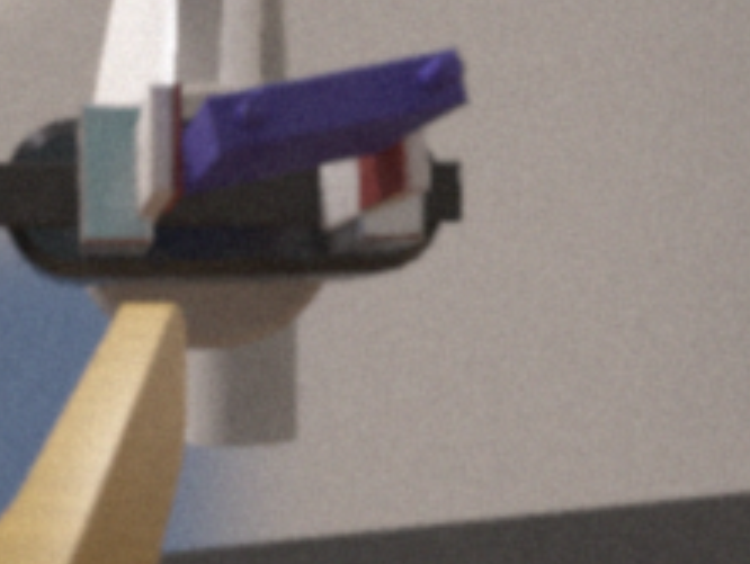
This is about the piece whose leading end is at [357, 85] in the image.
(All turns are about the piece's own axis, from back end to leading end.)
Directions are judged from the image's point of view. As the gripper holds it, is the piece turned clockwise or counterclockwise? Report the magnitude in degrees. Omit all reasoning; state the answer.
counterclockwise, 12°
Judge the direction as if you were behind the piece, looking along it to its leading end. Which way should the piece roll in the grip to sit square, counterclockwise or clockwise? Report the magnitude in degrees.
counterclockwise, 12°
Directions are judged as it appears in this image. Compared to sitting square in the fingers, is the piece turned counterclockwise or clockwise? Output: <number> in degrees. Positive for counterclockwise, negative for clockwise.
12
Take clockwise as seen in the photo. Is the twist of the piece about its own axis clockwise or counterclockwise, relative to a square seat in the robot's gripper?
counterclockwise
